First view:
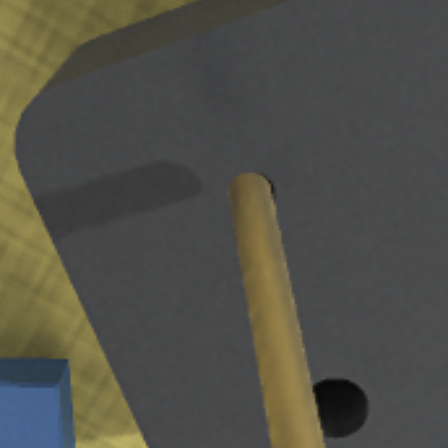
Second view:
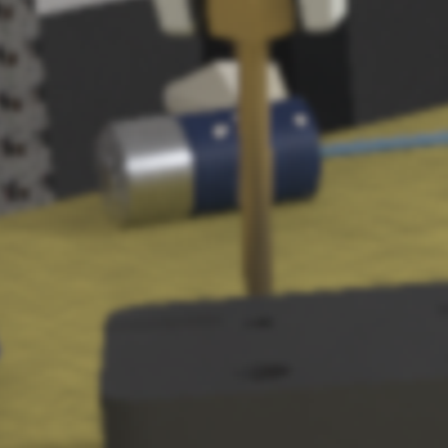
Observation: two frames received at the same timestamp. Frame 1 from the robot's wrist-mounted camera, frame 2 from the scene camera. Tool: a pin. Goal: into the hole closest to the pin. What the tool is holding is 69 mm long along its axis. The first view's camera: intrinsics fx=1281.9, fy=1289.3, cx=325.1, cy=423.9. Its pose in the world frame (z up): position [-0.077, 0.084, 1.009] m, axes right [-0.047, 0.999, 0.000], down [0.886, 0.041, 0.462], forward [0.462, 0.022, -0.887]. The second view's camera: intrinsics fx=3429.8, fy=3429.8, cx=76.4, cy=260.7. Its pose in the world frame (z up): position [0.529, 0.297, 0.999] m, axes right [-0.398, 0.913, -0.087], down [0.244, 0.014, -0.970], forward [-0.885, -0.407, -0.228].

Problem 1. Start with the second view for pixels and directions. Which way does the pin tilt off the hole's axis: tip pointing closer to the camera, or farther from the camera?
farther

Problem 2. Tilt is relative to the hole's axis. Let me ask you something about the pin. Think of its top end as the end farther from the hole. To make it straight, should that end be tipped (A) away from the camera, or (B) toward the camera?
A

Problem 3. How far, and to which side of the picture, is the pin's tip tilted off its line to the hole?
2° to the left

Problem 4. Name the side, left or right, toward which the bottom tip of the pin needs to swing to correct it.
right

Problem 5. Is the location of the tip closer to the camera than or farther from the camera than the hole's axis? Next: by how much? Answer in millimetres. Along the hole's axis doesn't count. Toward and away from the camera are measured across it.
farther, 2 mm

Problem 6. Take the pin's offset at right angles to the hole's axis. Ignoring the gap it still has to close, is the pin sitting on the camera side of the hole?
No
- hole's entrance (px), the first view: (253, 193)
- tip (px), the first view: (248, 189)
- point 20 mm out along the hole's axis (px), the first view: (245, 245)
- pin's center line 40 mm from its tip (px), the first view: (292, 417)
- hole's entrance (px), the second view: (258, 323)
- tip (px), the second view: (258, 288)
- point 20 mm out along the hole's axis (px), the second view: (249, 214)
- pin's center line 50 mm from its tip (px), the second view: (251, 50)
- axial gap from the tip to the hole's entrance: 6 mm
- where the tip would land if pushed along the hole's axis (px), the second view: (260, 319)
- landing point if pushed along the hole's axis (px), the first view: (251, 175)

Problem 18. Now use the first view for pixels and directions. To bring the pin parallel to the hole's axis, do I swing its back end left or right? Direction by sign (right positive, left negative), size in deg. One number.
-12
